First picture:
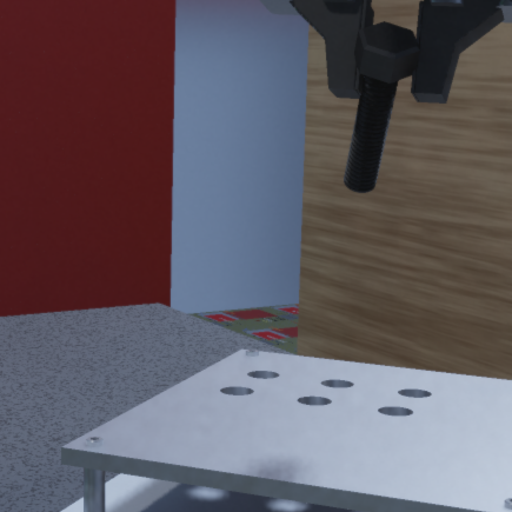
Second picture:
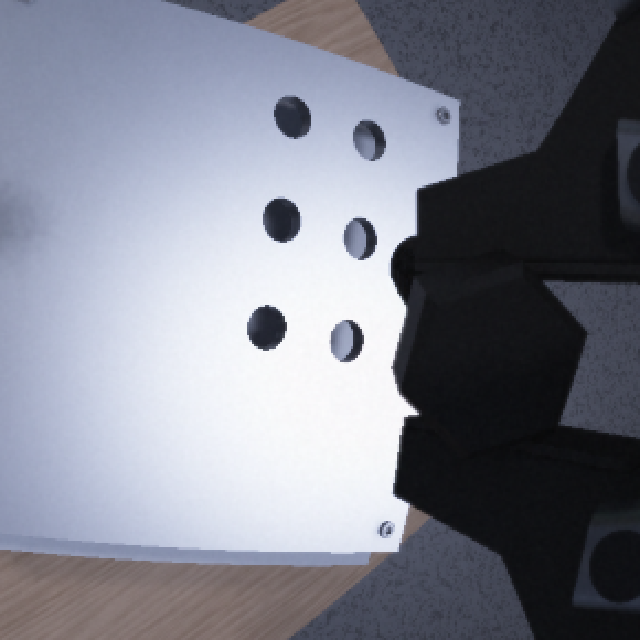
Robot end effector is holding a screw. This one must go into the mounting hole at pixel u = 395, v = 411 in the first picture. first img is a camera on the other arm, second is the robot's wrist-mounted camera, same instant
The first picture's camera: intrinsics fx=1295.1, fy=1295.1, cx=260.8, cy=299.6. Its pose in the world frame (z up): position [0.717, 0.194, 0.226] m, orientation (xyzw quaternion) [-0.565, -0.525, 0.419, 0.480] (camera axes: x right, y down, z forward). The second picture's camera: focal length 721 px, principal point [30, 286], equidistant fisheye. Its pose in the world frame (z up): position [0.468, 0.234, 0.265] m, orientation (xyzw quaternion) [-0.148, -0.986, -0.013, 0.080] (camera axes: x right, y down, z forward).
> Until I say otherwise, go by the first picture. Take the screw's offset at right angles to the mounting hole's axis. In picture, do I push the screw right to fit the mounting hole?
Yes
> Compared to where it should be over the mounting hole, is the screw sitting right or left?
left
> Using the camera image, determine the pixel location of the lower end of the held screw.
[359, 183]
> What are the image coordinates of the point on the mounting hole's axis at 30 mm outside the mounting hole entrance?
[401, 294]
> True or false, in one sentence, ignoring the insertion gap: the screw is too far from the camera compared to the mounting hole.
False, it is not too far from the camera.
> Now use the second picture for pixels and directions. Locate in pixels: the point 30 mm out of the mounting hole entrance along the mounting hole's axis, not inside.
[353, 337]
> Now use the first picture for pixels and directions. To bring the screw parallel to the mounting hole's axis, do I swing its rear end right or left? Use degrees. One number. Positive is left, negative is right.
+8
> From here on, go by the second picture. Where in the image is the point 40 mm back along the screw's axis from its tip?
[494, 363]
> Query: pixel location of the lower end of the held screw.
[419, 266]
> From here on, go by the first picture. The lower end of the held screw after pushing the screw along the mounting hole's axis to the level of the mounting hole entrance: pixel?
[349, 417]
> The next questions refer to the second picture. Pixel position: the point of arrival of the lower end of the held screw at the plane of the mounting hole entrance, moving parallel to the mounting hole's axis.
[223, 273]
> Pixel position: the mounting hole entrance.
[267, 327]
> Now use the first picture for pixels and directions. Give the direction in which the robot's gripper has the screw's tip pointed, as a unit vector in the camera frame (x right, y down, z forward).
[-0.11, 0.71, 0.70]
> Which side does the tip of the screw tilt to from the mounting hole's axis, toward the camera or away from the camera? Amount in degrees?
away, 33°
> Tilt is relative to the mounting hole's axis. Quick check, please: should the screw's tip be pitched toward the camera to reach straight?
Yes
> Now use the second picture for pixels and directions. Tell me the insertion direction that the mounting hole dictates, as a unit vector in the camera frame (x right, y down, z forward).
[-0.16, 0.00, 0.99]
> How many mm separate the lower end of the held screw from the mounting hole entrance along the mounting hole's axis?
58 mm
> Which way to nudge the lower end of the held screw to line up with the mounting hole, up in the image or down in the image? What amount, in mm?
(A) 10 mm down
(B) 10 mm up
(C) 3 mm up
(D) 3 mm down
A
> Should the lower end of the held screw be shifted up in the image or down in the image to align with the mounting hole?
down
